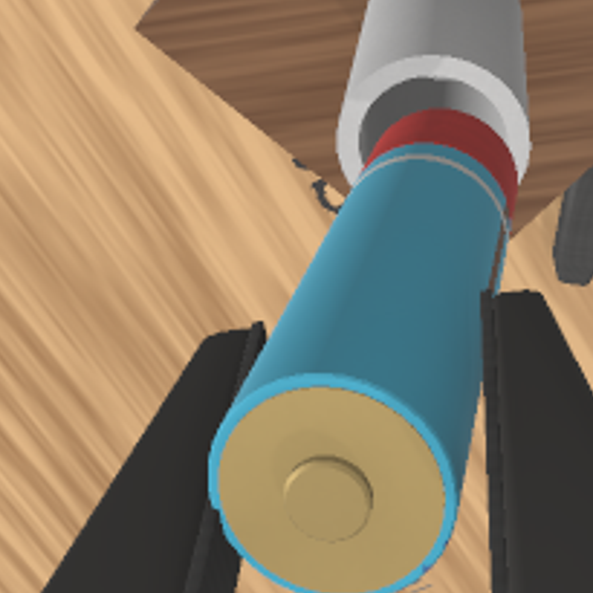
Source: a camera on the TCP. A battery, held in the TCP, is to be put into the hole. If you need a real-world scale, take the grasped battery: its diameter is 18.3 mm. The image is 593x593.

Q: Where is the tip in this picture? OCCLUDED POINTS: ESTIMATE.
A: (443, 179)

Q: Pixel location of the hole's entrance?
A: (433, 144)

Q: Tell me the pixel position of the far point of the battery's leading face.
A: (436, 249)

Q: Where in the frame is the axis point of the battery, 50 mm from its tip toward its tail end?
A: (368, 387)

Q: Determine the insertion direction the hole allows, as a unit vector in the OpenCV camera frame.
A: [0.05, -0.37, 0.93]

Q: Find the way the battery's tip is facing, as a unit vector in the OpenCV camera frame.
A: [0.14, -0.22, 0.97]

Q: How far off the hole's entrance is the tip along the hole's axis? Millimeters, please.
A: 12.5 mm

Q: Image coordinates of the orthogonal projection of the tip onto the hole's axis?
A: (428, 191)

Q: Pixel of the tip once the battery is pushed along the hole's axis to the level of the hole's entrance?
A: (446, 133)

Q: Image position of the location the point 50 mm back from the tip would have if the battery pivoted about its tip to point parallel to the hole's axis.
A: (423, 468)

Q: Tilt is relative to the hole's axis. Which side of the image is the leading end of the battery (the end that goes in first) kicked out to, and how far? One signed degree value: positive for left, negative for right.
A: -6°

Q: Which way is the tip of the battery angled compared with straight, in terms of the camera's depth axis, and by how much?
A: Away from the camera, 8°

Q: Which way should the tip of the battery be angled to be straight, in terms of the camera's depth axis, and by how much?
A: Toward the camera, 8°

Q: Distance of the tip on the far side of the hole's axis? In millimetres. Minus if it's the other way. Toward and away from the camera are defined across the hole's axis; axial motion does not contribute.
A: -1.8

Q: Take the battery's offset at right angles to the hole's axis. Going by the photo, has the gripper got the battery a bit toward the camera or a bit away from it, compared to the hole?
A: A bit toward the camera, 1.8 mm.
